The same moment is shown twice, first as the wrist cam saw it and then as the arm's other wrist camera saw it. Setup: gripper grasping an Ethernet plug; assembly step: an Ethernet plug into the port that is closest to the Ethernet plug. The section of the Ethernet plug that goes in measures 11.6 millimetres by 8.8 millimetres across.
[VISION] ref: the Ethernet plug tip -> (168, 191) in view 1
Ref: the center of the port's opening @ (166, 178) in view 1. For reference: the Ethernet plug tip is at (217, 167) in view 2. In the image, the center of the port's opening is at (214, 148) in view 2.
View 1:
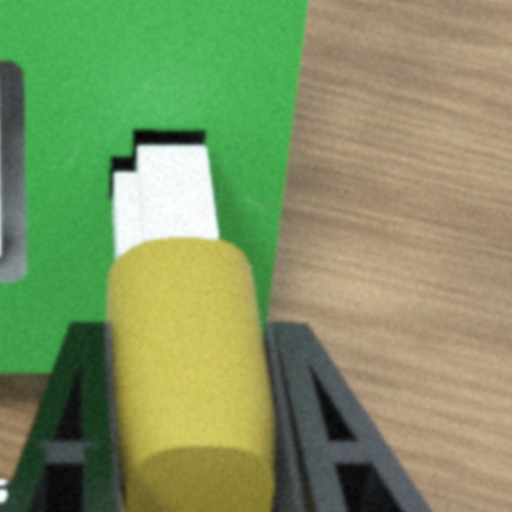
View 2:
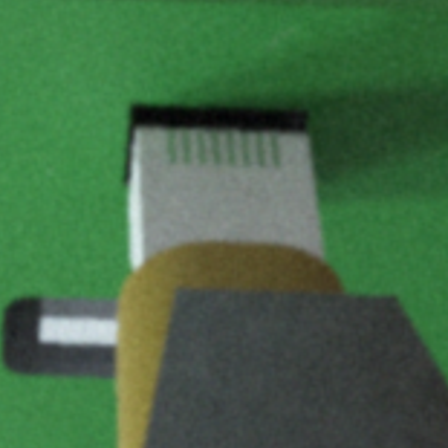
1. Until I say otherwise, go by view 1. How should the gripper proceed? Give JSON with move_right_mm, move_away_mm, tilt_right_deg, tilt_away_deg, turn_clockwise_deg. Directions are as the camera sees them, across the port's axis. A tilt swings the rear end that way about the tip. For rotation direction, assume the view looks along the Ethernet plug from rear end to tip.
{"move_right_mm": -0.1, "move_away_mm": 0.0, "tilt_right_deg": 0, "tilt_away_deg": 0, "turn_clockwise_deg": 0}
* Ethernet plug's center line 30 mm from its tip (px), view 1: (190, 408)
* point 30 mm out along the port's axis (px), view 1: (187, 389)
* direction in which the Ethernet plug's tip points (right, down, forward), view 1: [0.00, -0.63, 0.78]
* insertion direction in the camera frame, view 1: [0.00, -0.63, 0.78]
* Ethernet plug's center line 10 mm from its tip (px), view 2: (225, 262)
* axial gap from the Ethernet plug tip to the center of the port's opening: 2.2 mm
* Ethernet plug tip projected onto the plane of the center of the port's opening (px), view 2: (215, 147)
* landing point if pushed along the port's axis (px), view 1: (167, 178)
